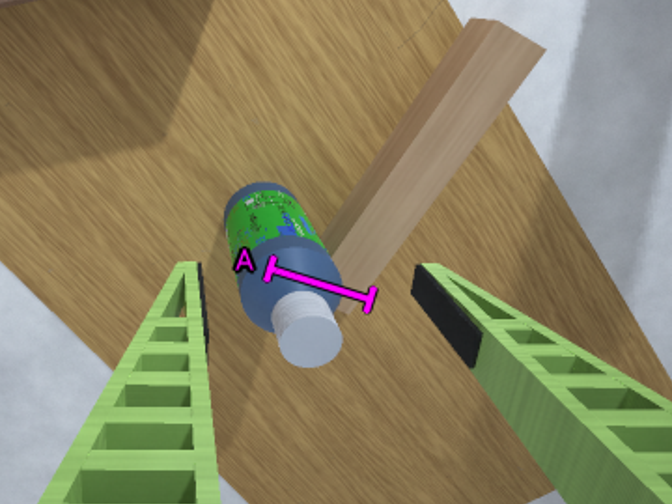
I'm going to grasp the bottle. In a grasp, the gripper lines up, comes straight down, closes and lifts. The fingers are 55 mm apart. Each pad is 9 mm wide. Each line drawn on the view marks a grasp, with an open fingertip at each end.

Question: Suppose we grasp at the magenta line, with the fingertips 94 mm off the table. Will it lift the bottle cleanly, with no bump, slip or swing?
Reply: No.
